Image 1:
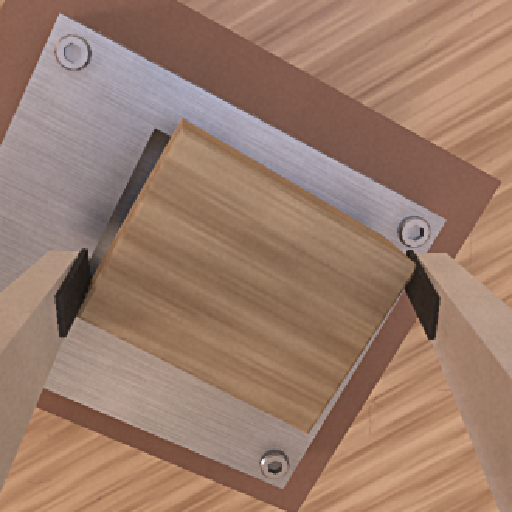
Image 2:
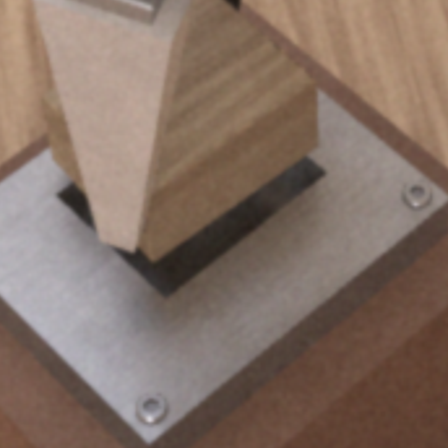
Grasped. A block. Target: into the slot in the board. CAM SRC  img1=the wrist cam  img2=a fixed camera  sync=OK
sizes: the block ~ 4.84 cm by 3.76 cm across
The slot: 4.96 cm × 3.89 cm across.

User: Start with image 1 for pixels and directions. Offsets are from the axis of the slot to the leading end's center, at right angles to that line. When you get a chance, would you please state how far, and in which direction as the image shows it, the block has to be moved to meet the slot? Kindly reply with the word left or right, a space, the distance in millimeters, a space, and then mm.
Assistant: left 4.5 mm

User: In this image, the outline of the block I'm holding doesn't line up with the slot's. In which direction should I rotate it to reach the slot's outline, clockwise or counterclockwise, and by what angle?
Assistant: Counterclockwise, 3°.

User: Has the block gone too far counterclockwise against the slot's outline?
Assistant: No

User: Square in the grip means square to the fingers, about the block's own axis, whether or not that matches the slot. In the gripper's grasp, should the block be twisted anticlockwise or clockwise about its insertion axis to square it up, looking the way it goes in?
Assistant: Anticlockwise

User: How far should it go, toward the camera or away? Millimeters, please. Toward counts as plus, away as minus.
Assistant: -1.9 mm
